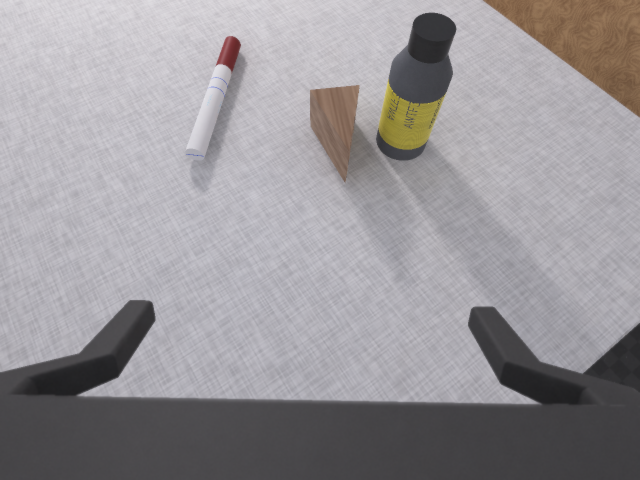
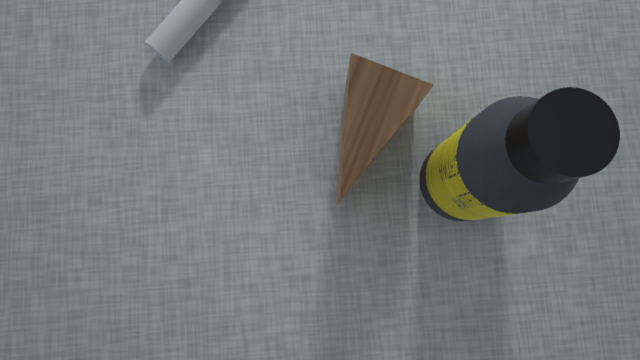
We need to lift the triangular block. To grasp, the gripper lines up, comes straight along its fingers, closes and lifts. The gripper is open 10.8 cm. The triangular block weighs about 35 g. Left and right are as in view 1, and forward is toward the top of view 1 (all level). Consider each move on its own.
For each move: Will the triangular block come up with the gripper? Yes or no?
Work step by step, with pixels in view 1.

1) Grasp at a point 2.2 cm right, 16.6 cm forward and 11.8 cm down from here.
Open fingertips: (274, 149) and (410, 151)
Their height above the table: 2.6 cm
Way in: clear.
The fingers overlap it by 2.1 cm from their tips.
Width at the pads: 0.9 cm
Once gripped, the pads press on it about 15° from head-on.
Weight: about 35 g
Center of mass: (337, 126)
The pads can hold that.
Answer: Yes

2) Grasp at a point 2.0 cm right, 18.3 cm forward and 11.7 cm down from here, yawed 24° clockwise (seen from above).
Open fingertips: (280, 110) and (401, 155)
Their height above the table: 2.7 cm
Way in: clear.
The fingers overlap it by 2.9 cm from their tips.
Width at the pads: 3.1 cm
Once gripped, the pads press on it about 15° from head-on.
Weight: about 35 g
Center of mass: (337, 126)
The pads can hold that.
Answer: Yes

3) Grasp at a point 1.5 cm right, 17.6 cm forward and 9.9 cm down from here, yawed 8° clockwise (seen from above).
Open fingertips: (265, 115) and (405, 132)
Their height above the table: 4.5 cm
Way in: clear.
The fingers overlap it by 0.1 cm from their tips.
They meet a corner or a slope.
That's too steep for friction to hold.
Answer: No
